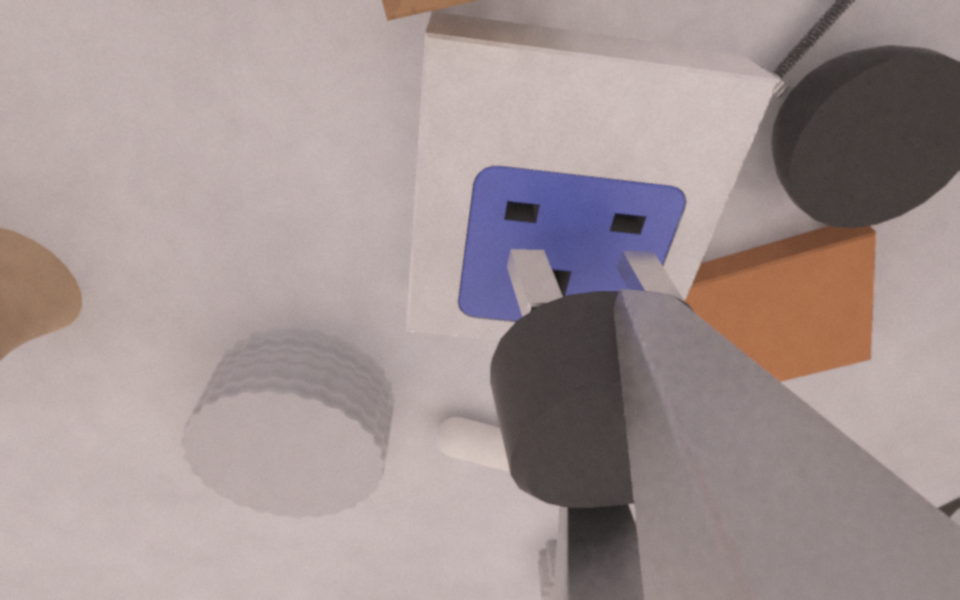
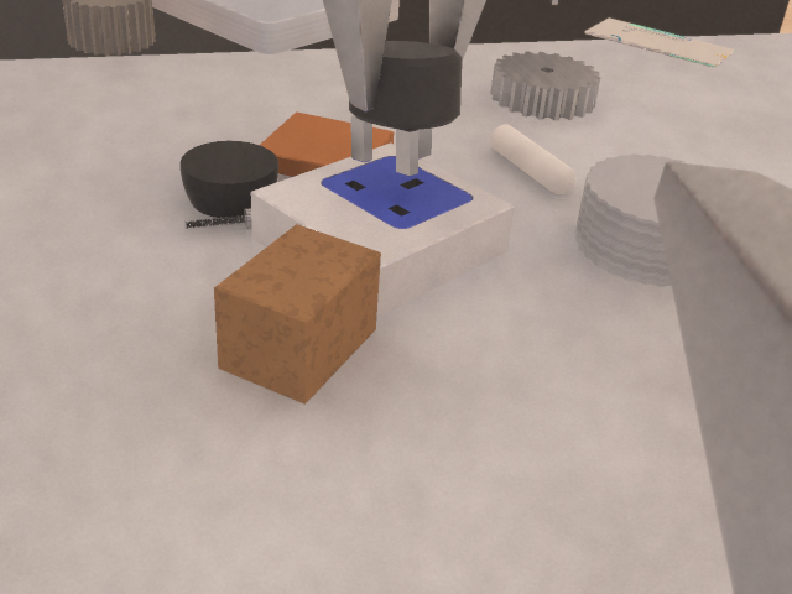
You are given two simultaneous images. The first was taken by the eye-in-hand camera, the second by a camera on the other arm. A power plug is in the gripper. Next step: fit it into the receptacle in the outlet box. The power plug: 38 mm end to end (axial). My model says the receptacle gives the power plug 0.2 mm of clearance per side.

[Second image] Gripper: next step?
Tilt the power plug's back end 4° right and 9° towards the camera, pivoting on its leading end. Shift the power plug 2 mm left and 2 mm towards the camera. Then guide it straight in.

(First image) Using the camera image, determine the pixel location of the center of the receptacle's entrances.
[565, 257]

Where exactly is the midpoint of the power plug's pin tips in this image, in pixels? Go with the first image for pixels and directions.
[568, 294]

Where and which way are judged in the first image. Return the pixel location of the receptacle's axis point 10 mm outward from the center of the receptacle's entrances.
[571, 284]

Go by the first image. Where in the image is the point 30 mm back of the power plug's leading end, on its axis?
[619, 416]

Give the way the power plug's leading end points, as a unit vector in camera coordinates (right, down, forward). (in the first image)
[-0.16, -0.66, 0.74]

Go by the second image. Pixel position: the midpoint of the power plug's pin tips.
[404, 161]

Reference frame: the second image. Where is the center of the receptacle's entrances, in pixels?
[396, 189]

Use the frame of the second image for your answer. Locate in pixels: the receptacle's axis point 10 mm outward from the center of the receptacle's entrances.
[398, 163]

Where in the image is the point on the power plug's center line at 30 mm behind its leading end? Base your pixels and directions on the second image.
[404, 73]

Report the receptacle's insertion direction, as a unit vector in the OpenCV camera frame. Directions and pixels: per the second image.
[-0.07, 0.82, 0.56]

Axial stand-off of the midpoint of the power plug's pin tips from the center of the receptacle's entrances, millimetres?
10 mm

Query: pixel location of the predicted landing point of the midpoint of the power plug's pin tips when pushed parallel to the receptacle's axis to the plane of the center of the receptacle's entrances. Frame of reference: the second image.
[401, 187]

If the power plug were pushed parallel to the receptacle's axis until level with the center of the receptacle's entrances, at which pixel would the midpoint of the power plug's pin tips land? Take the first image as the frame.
[562, 266]
